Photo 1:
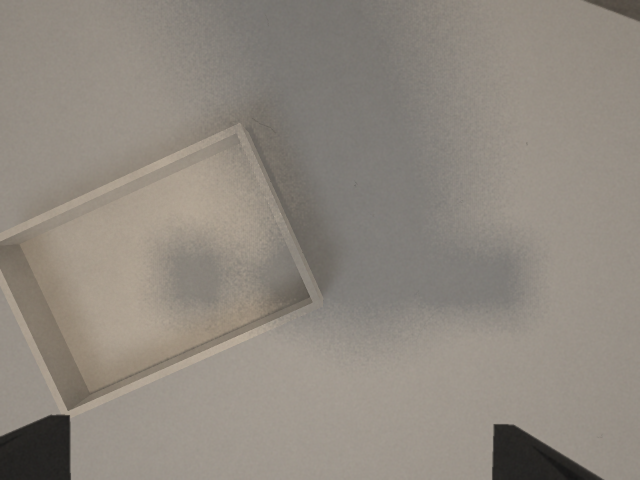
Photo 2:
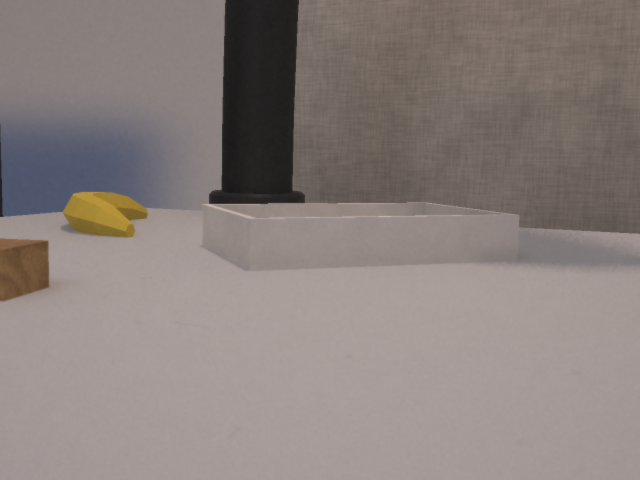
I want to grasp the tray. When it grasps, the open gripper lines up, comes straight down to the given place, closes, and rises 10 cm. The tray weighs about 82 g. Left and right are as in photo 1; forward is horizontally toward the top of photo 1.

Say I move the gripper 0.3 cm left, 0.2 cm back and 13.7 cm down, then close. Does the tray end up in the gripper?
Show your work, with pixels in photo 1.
Open fingertips: (212, 322) and (391, 325)
Their height above the table: 1.3 cm
Way in: clear.
The fingers overlap it by 1.2 cm from their tips.
Width at the pads: 4.0 cm
Once gripped, the pads press on it about 15° from head-on.
Weight: about 82 g
Center of mass: (163, 270), 6.6 cm horizontally from the middle of where it's gripped
The pads can hold that.
Answer: Yes

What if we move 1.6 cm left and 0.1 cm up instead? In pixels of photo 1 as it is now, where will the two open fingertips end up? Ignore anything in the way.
(1, 448) and (425, 458)

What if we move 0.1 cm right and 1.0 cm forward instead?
(75, 404) and (499, 413)

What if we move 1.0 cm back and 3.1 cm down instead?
(130, 426) and (451, 433)

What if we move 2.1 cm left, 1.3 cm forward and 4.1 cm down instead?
(81, 342) and (380, 348)
